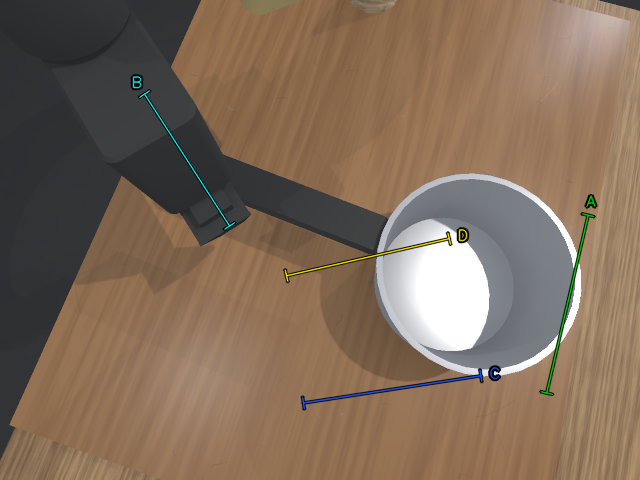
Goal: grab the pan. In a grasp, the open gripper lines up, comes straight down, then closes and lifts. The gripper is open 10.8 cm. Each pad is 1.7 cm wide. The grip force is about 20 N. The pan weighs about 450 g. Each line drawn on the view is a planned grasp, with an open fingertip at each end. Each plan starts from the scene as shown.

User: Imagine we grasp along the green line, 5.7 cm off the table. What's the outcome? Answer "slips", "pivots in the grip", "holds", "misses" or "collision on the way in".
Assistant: slips

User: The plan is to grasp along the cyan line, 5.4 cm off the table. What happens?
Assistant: It slips out as the fingers close.
